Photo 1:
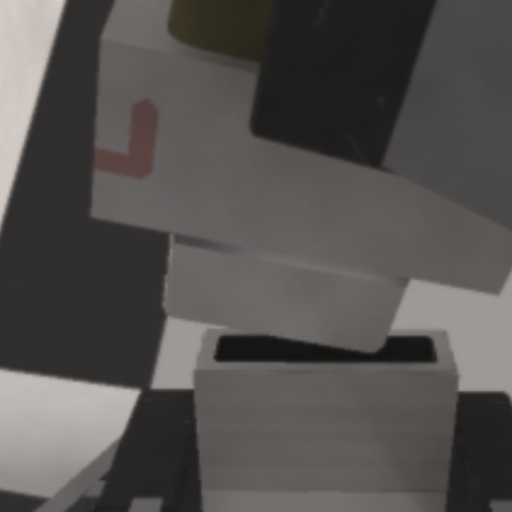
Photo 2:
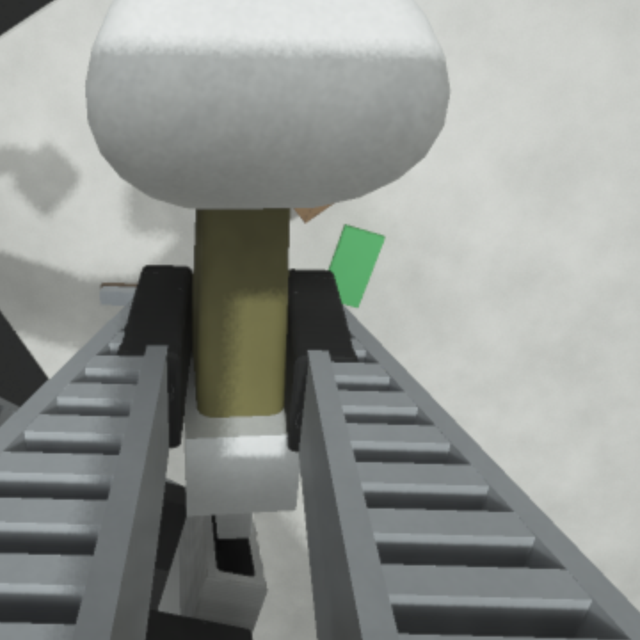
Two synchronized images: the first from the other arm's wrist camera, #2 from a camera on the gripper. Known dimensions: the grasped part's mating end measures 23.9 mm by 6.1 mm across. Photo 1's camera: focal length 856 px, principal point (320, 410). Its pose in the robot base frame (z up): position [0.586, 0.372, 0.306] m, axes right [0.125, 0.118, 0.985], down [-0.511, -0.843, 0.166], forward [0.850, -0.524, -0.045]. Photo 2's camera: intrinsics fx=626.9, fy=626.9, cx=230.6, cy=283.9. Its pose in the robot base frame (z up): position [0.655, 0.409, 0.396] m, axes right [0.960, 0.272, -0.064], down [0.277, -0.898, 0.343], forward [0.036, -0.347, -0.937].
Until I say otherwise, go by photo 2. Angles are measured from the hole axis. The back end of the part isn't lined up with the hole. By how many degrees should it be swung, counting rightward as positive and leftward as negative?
+11°

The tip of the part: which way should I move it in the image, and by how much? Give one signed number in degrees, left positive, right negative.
11°

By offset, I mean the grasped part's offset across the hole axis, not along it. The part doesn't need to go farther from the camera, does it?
No, it doesn't.

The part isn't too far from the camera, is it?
Yes, it is.

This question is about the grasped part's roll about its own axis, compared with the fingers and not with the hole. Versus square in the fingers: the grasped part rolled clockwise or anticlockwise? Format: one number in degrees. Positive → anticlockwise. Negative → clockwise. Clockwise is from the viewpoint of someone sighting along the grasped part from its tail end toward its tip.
6

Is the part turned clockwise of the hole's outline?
No.

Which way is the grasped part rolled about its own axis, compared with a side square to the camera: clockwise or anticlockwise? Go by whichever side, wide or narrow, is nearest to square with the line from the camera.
anticlockwise

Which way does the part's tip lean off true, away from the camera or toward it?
Away

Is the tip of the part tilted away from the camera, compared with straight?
Yes
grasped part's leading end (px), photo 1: (274, 317)
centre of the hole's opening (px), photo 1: (325, 348)
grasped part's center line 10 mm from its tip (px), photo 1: (293, 244)
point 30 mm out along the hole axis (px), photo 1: (329, 65)
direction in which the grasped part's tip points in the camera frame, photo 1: [-0.23, 0.66, 0.71]
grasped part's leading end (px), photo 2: (229, 489)
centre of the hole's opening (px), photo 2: (229, 526)
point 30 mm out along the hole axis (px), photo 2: (277, 384)
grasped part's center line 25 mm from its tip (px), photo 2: (232, 386)
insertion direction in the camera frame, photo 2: [-0.28, 0.93, 0.24]
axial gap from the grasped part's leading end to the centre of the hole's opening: 4.2 mm
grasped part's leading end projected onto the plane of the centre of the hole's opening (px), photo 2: (223, 507)
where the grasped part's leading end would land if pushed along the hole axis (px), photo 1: (275, 351)

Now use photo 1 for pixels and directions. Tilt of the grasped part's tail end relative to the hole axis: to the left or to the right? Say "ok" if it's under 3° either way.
right
